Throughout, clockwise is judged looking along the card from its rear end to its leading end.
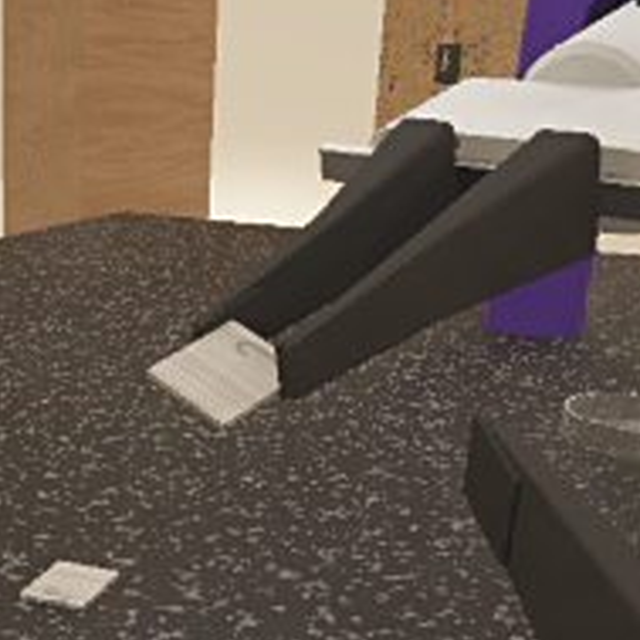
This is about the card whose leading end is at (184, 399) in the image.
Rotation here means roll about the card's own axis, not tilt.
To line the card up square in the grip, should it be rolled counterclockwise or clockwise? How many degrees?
Clockwise, 21 deg
